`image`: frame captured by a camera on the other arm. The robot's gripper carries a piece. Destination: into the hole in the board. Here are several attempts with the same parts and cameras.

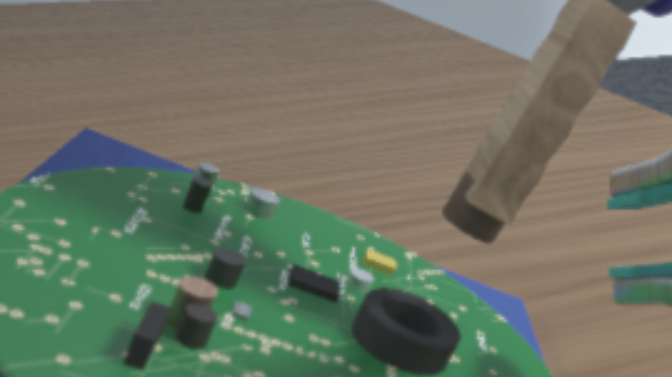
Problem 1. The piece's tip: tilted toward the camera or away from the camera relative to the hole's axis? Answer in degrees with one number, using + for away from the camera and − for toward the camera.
-4
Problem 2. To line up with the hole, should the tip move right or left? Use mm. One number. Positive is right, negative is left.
-1.5
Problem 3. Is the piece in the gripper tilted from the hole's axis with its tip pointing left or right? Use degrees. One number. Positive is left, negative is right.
5
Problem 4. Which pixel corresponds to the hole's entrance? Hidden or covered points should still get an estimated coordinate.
(414, 315)
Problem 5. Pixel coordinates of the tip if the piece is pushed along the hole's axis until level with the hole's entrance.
(422, 316)
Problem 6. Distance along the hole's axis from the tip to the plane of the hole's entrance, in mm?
21.1 mm

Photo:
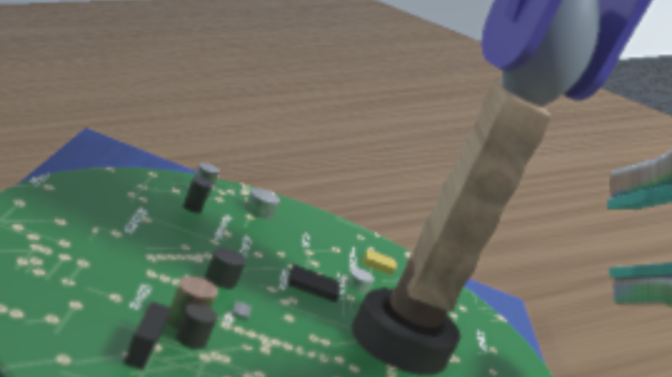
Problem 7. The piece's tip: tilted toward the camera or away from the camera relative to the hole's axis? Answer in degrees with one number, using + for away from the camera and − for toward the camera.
0
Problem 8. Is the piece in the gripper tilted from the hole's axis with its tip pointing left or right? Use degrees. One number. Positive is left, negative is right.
0
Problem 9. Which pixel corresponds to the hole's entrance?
(414, 315)
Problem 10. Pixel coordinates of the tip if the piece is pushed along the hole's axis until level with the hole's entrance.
(415, 311)
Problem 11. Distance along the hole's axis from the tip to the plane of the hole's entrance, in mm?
0.2 mm

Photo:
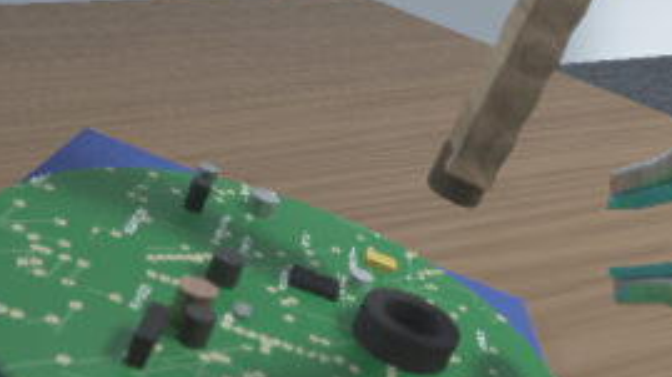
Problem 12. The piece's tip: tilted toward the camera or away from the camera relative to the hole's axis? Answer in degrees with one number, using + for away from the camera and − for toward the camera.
2
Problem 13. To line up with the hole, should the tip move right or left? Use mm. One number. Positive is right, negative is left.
4.0
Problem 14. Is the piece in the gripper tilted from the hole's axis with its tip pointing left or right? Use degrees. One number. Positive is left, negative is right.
1
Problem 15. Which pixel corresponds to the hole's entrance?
(414, 315)
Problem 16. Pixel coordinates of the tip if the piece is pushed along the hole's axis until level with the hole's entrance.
(405, 288)
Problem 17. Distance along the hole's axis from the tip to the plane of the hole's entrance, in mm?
23.1 mm

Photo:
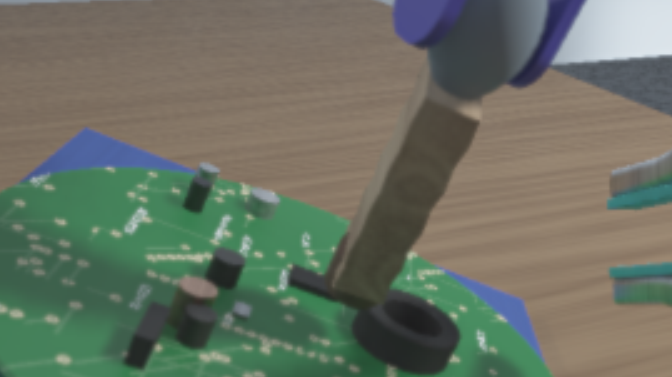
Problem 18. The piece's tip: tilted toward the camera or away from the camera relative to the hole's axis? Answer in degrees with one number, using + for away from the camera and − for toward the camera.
20
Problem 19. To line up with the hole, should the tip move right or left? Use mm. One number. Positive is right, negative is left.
12.8
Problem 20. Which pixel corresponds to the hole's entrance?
(414, 315)
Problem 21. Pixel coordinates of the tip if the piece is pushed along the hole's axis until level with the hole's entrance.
(345, 304)
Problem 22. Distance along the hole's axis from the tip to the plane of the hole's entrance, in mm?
4.2 mm

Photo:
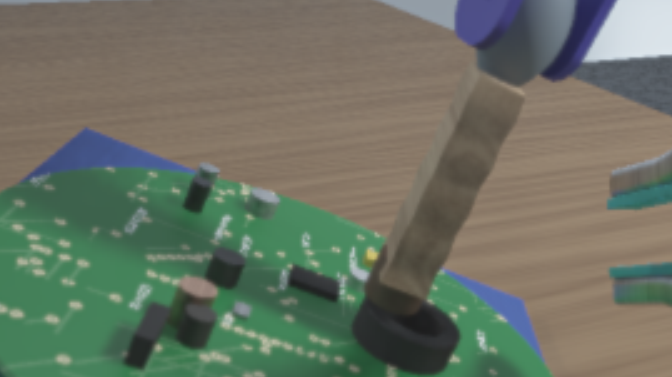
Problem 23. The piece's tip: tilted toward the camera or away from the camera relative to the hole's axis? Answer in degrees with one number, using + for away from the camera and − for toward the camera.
0
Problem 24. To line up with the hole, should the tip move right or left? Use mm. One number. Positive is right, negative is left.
5.6
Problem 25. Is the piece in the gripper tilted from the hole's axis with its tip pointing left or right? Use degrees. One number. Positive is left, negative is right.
0
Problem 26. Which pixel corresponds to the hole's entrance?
(414, 315)
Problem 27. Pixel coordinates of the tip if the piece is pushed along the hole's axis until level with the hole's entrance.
(386, 306)
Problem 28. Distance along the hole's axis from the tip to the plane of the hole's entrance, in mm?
1.7 mm

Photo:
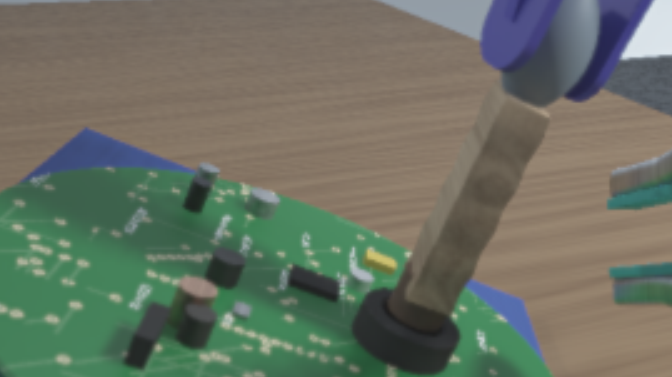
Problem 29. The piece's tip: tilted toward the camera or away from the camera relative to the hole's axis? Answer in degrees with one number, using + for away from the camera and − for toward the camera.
0
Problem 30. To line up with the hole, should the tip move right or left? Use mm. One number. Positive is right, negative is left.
0.0
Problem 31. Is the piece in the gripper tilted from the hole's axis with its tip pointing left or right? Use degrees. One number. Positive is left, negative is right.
0
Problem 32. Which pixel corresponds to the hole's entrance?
(414, 315)
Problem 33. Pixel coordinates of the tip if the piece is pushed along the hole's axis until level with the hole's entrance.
(414, 315)
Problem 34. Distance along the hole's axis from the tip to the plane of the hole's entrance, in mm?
0.1 mm

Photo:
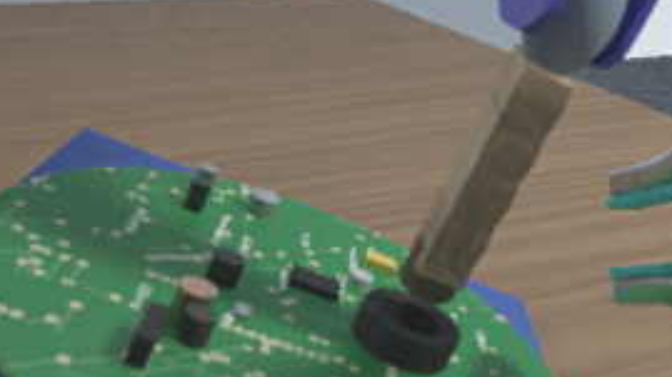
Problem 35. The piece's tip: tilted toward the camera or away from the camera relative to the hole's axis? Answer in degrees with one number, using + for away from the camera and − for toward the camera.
5
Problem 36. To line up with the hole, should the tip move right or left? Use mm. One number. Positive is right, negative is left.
0.6
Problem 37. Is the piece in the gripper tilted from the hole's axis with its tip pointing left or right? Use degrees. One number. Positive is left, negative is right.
2
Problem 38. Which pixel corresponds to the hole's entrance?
(414, 315)
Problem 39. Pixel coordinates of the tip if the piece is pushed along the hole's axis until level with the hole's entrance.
(408, 319)
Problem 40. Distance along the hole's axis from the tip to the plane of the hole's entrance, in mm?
7.8 mm

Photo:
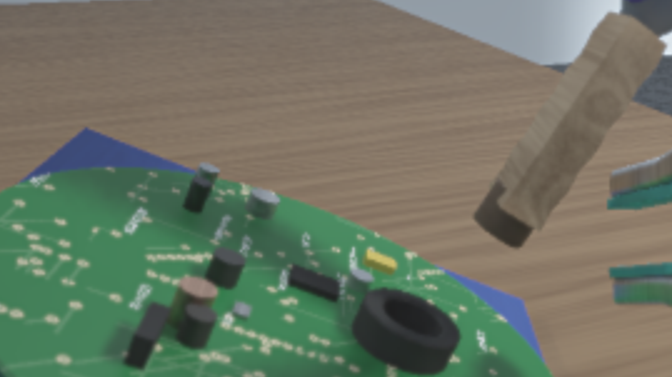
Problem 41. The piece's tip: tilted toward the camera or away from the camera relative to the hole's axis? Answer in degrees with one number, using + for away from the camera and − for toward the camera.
-6
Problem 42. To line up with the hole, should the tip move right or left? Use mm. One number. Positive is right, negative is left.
-7.1
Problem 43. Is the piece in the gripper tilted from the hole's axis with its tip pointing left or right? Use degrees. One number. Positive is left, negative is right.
7
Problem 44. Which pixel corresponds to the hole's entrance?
(414, 315)
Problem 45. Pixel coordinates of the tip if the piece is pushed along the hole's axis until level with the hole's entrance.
(453, 316)
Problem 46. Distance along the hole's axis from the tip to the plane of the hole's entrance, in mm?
20.6 mm
